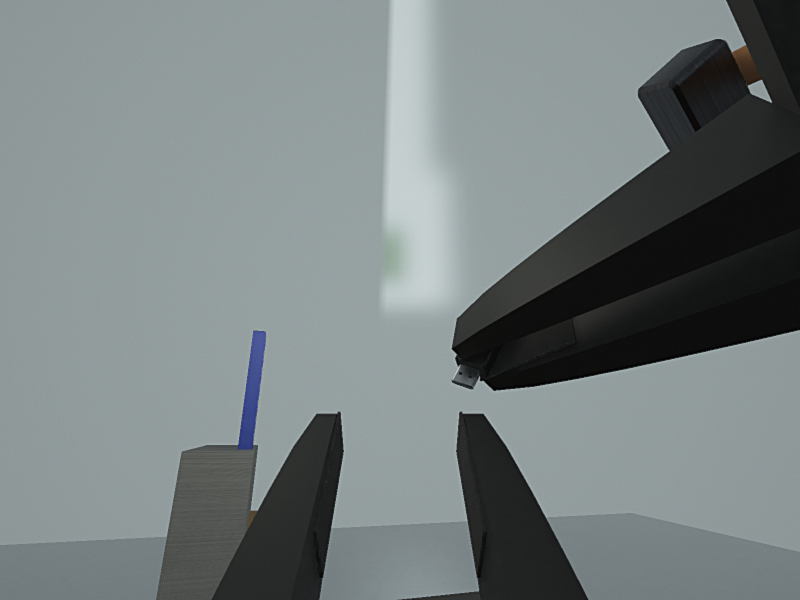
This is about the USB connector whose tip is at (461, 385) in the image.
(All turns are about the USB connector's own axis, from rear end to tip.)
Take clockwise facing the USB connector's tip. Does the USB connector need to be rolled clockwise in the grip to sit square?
no
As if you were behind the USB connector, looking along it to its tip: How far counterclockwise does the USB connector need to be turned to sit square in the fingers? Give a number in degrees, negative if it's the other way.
-30
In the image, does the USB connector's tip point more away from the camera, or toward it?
toward
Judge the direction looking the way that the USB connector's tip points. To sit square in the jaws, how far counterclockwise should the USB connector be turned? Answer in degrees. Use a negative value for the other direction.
-30
